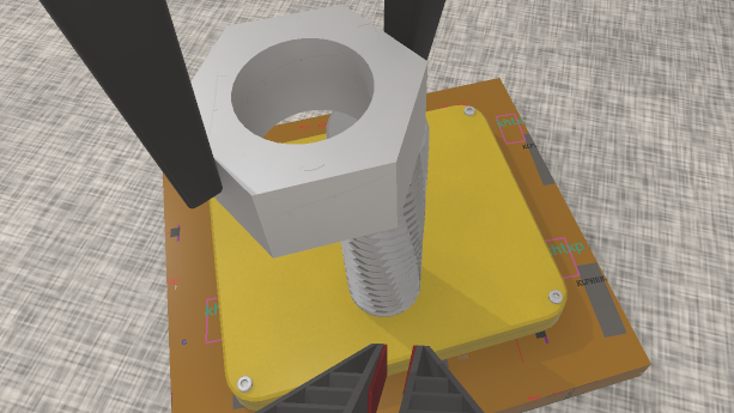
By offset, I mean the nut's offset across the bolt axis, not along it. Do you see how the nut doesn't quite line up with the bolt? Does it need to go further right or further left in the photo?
It needs to go further right.
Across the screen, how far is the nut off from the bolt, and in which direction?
13.3 mm to the left
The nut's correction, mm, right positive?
13.3 mm
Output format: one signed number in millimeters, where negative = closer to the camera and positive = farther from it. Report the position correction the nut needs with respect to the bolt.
14.4
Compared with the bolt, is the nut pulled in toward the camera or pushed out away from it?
Pulled in
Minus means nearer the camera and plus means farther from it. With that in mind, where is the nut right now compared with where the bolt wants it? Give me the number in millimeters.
-14.4 mm
